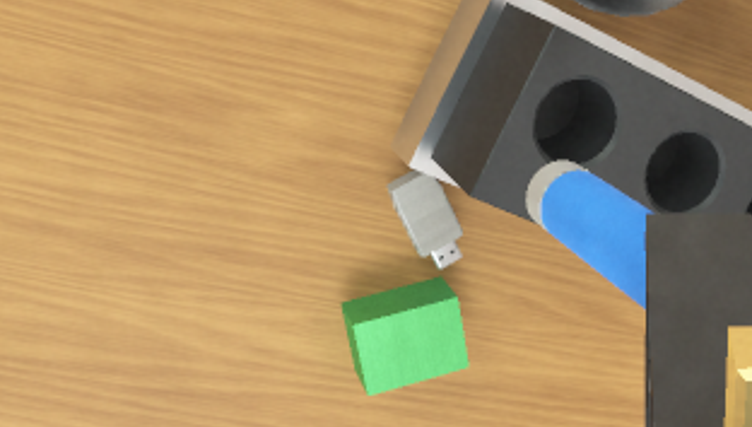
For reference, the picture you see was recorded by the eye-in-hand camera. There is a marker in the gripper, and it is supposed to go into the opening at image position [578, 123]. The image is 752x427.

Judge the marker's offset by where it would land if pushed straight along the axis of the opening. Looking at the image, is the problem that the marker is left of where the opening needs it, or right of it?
It's left of it.

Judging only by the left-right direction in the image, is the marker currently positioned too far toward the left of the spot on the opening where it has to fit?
Yes

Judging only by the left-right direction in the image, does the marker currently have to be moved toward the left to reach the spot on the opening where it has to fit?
No

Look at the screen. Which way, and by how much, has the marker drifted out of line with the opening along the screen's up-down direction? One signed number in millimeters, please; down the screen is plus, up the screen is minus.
+5.0 mm

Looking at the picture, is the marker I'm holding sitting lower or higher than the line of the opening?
lower
